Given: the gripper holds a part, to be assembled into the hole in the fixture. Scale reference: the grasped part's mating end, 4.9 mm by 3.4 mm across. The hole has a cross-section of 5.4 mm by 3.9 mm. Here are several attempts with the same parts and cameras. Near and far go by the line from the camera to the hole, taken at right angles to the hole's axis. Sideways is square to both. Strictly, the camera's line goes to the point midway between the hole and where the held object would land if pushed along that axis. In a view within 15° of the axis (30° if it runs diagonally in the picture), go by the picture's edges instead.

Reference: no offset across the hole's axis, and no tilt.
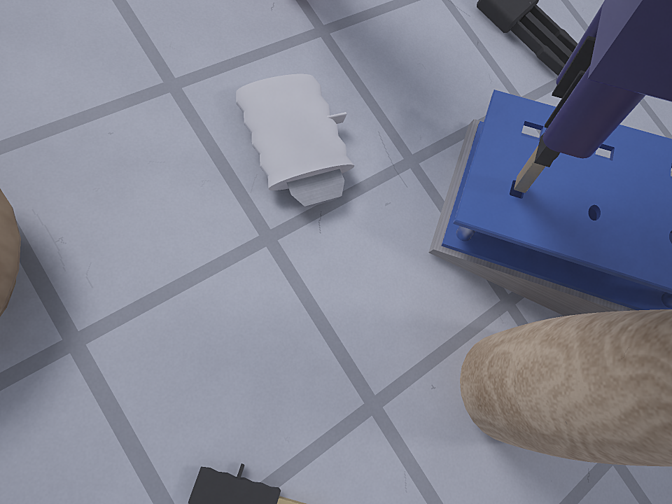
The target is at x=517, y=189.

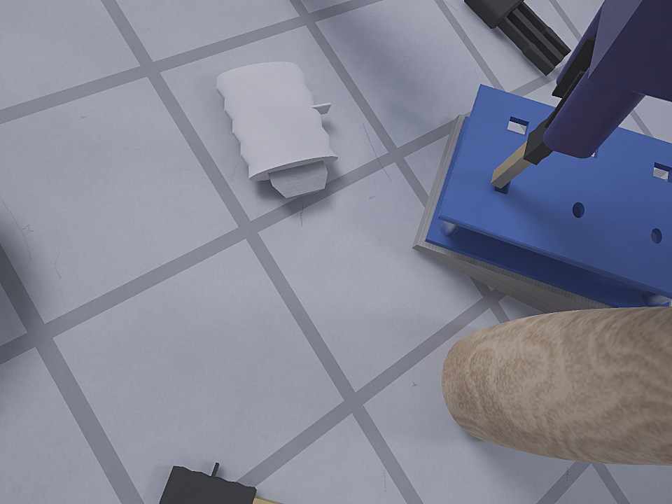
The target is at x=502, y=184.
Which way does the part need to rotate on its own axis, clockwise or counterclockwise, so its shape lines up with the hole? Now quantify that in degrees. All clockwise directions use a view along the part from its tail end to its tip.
0°

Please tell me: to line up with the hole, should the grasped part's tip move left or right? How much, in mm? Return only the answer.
Right, 2.1 mm

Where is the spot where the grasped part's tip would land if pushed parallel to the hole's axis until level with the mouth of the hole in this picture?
x=495, y=182

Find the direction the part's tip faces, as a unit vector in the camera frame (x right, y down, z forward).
[-0.23, 0.33, 0.91]

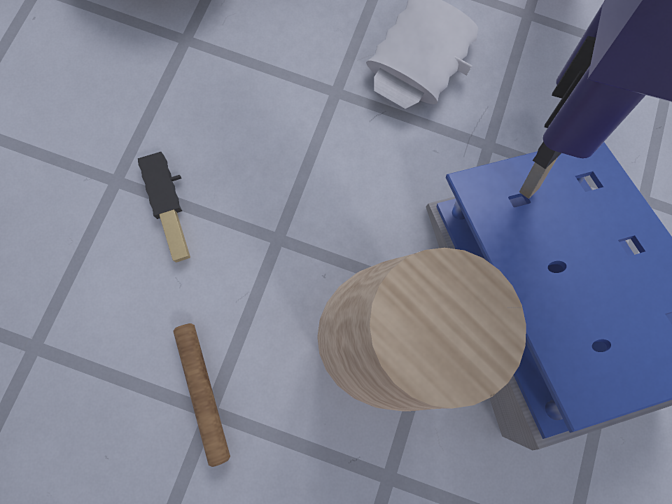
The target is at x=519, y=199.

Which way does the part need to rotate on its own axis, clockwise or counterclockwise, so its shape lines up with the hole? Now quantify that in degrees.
Clockwise, 27°

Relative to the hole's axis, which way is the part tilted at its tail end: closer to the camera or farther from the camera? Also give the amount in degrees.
Closer, 2°

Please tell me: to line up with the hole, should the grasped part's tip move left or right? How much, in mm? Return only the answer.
Left, 0.9 mm

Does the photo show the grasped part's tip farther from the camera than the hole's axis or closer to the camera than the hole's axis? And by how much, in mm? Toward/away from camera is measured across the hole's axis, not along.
Farther, 2.9 mm

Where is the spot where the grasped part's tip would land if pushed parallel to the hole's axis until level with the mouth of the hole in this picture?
x=526, y=194

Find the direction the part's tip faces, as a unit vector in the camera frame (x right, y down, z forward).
[0.07, 0.44, 0.90]

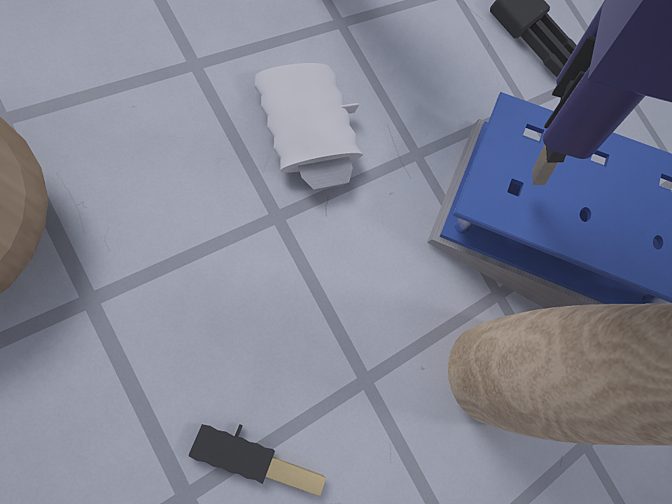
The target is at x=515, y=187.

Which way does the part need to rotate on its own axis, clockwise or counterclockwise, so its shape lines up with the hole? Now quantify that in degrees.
Clockwise, 19°

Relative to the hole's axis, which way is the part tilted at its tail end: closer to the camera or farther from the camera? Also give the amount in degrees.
Closer, 10°

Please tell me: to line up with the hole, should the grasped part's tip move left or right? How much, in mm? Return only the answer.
Left, 3.3 mm

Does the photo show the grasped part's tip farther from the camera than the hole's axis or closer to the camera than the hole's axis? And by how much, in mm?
Closer, 0.2 mm

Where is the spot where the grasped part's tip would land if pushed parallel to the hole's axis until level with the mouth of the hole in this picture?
x=524, y=194

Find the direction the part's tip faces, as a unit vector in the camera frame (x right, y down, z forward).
[0.17, 0.32, 0.93]

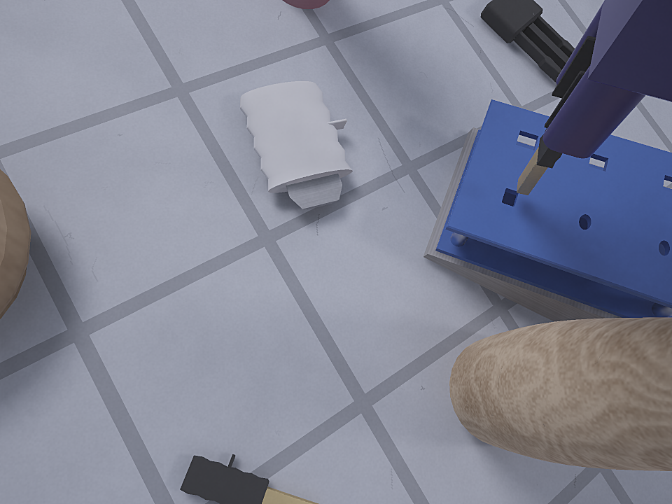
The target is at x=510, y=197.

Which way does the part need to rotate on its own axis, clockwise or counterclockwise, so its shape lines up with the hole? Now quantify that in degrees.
Clockwise, 7°

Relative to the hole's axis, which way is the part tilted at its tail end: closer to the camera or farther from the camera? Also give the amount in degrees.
Farther, 1°

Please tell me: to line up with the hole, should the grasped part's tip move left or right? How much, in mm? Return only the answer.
Left, 1.4 mm

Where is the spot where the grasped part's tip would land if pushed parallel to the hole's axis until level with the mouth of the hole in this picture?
x=515, y=198

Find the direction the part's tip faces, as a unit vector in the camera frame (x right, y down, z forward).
[0.02, 0.41, 0.91]

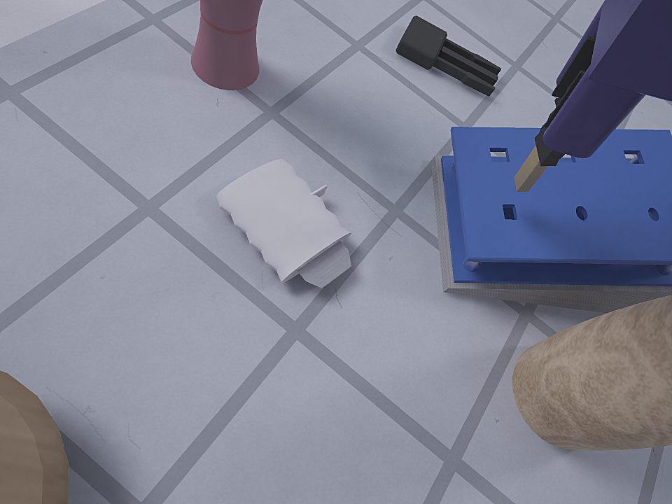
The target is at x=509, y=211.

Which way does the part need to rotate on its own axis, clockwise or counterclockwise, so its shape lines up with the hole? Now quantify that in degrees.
Clockwise, 2°

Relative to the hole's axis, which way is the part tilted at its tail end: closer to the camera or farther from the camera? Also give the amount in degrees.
Closer, 4°

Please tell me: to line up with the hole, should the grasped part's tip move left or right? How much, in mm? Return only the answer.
Right, 1.5 mm

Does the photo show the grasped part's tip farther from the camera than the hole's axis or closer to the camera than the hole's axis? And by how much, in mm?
Farther, 0.9 mm

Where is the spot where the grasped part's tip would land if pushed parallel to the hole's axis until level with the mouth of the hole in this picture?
x=506, y=207

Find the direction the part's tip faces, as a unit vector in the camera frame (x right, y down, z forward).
[0.00, 0.38, 0.92]

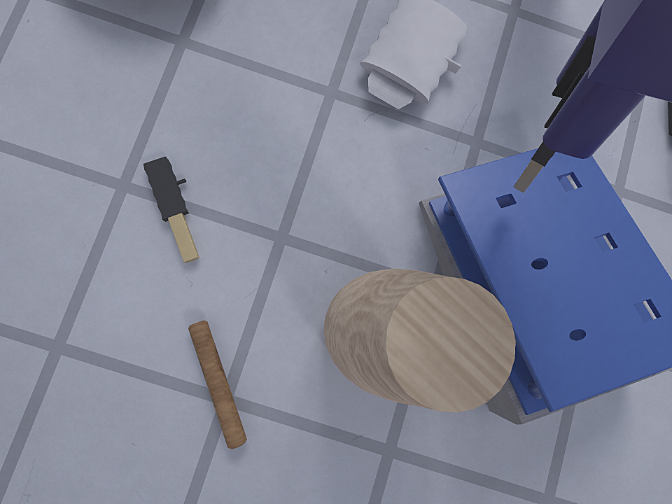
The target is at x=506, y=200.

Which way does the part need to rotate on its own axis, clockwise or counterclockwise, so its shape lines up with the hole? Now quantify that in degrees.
Clockwise, 35°

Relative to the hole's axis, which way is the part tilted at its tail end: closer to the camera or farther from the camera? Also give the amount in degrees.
Closer, 1°

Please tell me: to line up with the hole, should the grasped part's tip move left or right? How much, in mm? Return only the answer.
Left, 1.0 mm

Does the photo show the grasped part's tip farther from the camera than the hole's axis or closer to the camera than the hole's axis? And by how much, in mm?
Closer, 0.6 mm

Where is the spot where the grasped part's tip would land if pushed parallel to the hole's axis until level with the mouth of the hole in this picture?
x=508, y=203

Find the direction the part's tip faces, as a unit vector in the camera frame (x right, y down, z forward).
[0.01, 0.38, 0.93]

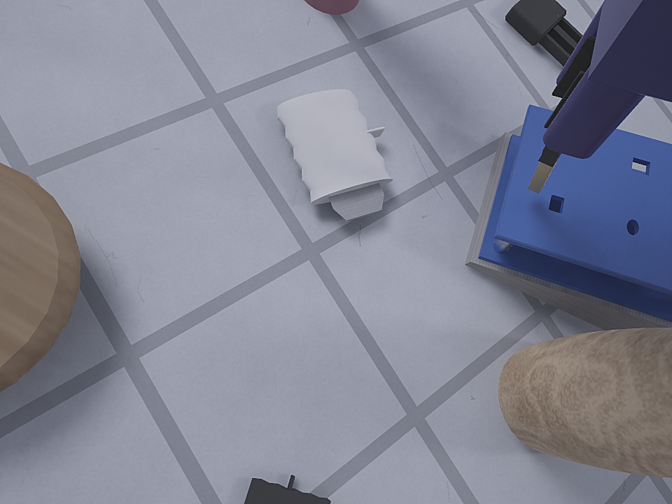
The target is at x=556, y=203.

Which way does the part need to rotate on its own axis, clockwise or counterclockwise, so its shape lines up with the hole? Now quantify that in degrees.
Counterclockwise, 16°

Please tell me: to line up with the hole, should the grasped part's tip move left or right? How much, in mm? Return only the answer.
Right, 7.6 mm

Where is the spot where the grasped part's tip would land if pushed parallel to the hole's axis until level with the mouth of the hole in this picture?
x=528, y=196

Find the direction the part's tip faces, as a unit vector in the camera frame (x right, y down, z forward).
[0.15, 0.39, 0.91]
